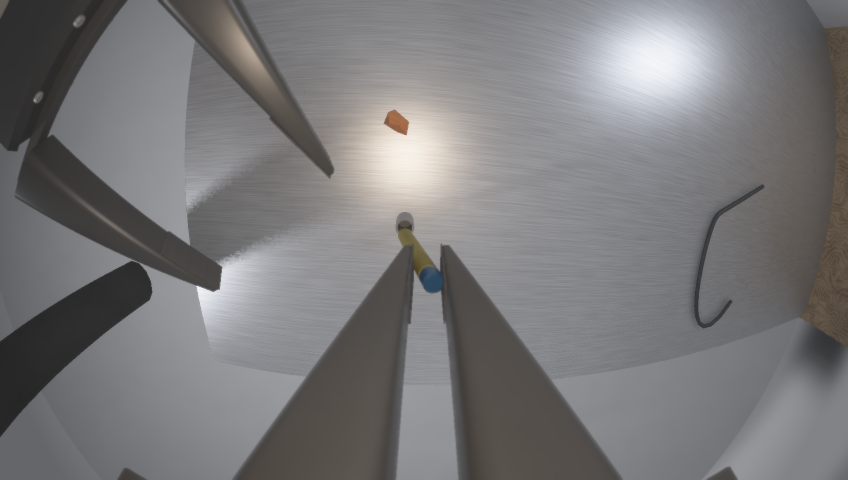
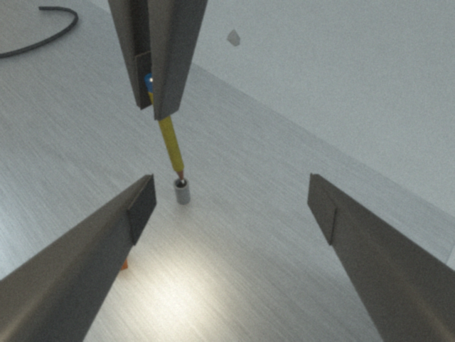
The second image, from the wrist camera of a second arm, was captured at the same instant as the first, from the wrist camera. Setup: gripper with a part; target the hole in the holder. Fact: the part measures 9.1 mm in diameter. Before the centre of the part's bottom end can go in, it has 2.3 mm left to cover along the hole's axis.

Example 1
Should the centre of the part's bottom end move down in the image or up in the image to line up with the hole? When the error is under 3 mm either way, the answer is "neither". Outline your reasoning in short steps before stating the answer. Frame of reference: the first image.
Leading end at (401, 228), hole at (404, 227)
Gap along the axis ≈ 2.3 mm
Pushed straight in, it lands at (401, 228)
Its miss has a component of 0.6 px down in the image
Scale that way ≈ 1.42 px/mm
Offset = 0.6 / 1.42 = 0.4 mm
Final answer: neither
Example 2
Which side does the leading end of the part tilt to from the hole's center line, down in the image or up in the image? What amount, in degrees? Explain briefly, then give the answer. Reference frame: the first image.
Leading end at (401, 228)
50 mm back along its center line: (413, 250)
If it were straight, that would be at (399, 250)
The difference has a component of 0.1 px up in the image
At about 1.81 px/mm, that's 0.1 / 1.81 = 0.1 mm
Its rear end leans asin(0.1 / 50) = 0° that way
Final answer: 0 degrees
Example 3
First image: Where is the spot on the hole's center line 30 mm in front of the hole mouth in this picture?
(404, 238)
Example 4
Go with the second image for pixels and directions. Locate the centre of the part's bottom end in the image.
(183, 182)
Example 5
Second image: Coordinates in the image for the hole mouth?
(181, 183)
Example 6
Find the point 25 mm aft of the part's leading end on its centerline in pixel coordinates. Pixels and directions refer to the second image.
(176, 161)
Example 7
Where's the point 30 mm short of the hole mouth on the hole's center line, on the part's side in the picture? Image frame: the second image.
(177, 160)
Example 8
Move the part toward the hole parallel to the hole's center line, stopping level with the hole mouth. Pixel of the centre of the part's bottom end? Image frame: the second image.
(183, 184)
